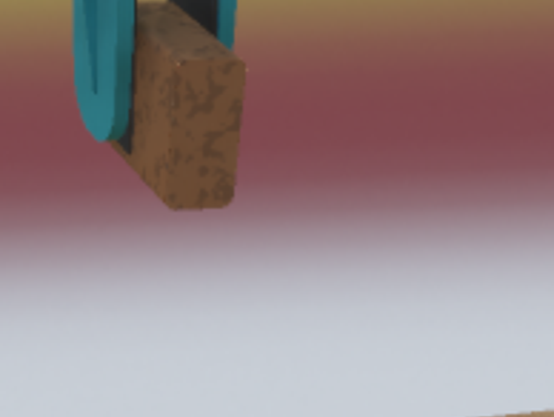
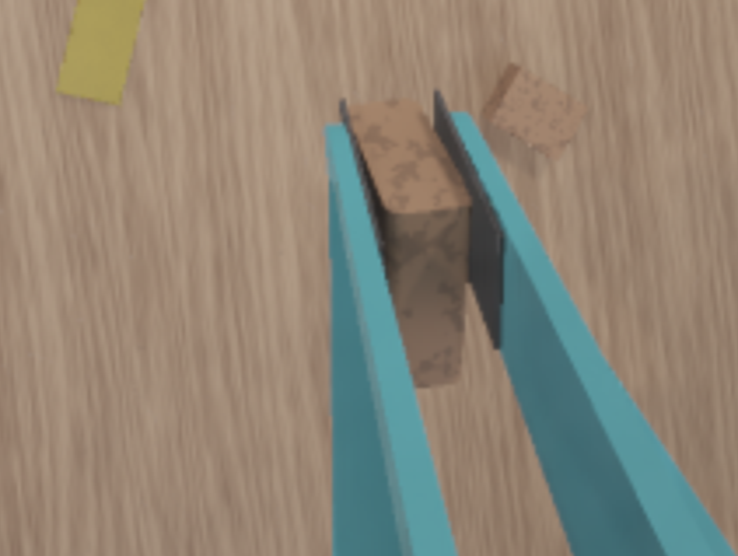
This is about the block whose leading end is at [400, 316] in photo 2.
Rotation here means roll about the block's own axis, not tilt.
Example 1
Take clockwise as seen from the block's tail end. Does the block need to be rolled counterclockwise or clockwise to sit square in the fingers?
Clockwise
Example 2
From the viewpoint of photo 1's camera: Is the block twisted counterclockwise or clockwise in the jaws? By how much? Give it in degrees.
Clockwise, 5°
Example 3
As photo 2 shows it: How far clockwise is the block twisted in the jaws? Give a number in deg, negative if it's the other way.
-5
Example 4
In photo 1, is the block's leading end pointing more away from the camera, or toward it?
Toward
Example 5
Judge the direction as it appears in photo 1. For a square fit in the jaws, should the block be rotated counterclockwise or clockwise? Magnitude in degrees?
Counterclockwise, 5°
